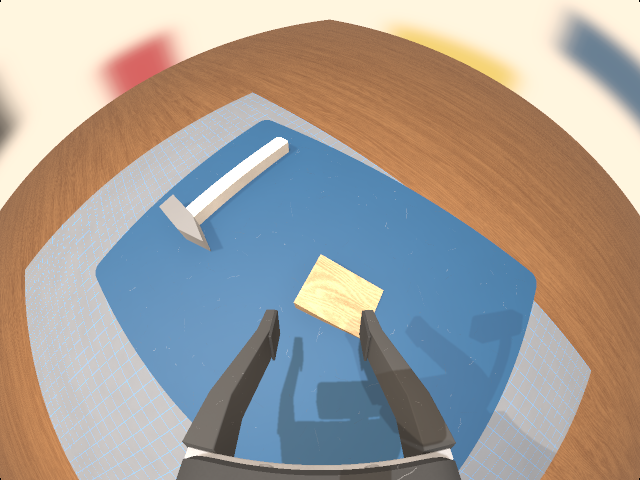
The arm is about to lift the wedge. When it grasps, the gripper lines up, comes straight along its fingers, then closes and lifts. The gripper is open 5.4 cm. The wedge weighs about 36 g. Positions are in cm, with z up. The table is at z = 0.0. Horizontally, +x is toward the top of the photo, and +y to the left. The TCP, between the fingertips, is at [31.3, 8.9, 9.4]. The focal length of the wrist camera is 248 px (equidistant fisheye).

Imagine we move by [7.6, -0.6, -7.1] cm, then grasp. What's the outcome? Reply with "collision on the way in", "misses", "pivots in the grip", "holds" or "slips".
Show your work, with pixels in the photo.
Open fingertips: [299, 262] and [351, 262]
Their height above the table: 2.4 cm
Way in: clear.
The fingers overlap it by 1.1 cm from their tips.
They meet a corner or a slope.
That's too steep for friction to hold.
Answer: slips
